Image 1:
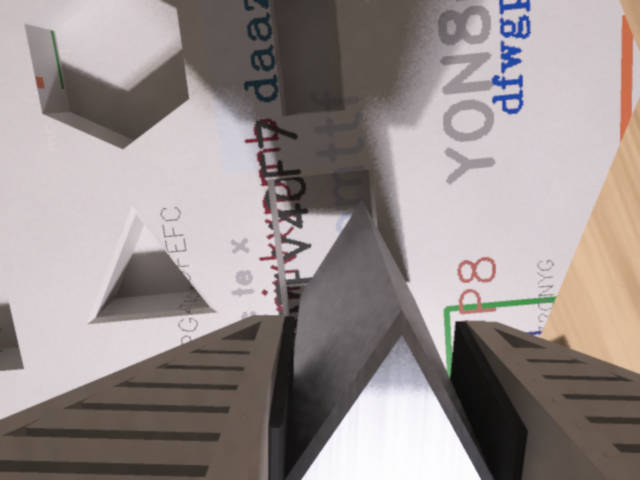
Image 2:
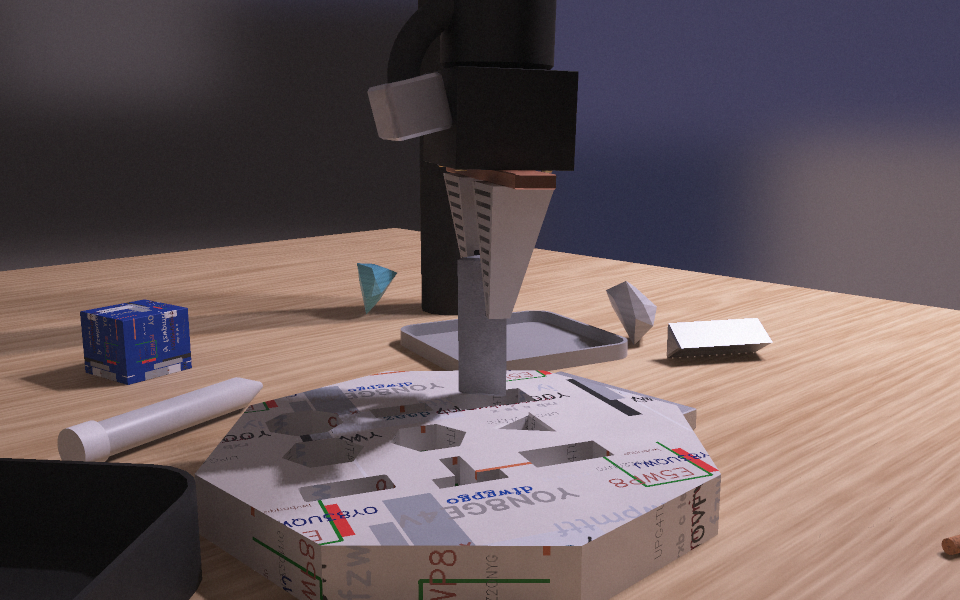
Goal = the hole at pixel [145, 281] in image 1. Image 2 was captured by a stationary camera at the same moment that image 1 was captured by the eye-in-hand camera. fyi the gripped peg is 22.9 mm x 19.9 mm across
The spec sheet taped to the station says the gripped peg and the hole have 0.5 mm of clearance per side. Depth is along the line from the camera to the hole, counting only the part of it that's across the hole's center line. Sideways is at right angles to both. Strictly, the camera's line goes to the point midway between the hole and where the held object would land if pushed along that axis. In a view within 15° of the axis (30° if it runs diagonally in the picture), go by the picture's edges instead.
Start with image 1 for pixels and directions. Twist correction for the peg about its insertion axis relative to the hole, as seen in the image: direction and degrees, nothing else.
counterclockwise 7°
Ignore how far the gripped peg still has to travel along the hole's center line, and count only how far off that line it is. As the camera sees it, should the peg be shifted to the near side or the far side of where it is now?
the far side
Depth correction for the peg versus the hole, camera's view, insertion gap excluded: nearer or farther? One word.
farther
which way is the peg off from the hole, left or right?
right
